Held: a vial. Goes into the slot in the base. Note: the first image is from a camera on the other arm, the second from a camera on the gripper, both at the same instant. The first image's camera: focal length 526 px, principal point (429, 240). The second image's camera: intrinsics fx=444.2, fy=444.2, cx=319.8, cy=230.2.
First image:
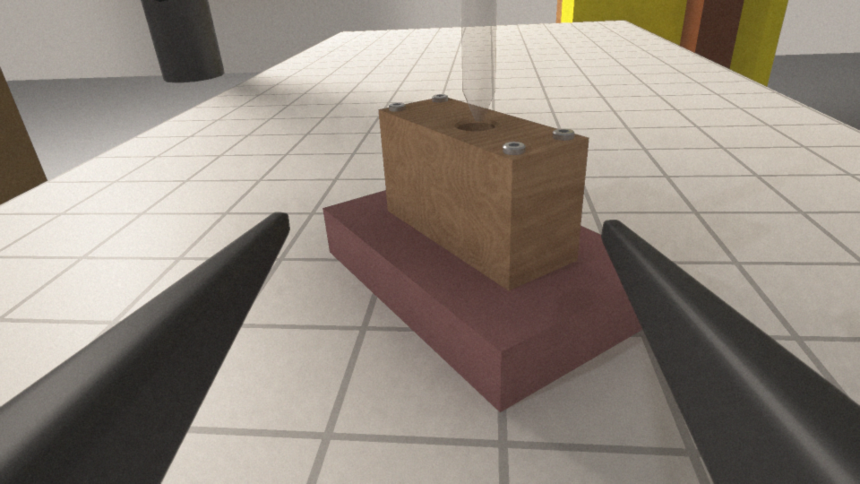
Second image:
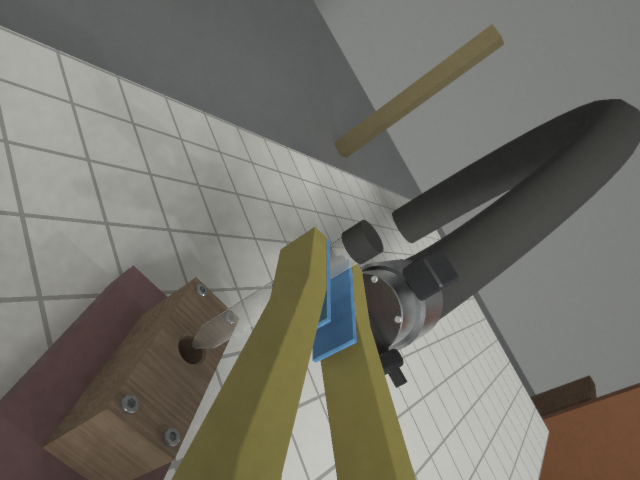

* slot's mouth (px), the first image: (476, 124)
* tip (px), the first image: (479, 120)
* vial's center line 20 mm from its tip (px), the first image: (478, 59)
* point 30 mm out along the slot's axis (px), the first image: (475, 31)
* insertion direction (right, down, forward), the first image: [0.05, 0.88, 0.47]
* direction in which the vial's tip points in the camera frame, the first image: [0.05, 0.88, 0.47]
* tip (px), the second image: (194, 345)
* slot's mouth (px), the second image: (192, 348)
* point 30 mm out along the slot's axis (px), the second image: (239, 319)
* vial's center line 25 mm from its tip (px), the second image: (233, 321)
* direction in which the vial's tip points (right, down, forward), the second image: [-0.76, 0.50, 0.41]
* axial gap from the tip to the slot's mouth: 2 mm
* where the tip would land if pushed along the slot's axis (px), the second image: (192, 346)
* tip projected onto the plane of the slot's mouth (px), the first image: (479, 124)
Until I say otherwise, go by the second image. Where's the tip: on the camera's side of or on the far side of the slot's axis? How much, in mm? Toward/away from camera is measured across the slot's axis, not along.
0 mm
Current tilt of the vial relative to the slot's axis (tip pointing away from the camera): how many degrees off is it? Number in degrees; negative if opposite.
0
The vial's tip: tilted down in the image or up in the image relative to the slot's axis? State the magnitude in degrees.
0°
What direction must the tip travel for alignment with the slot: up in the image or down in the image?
down
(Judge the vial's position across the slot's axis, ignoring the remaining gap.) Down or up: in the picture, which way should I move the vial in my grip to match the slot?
down
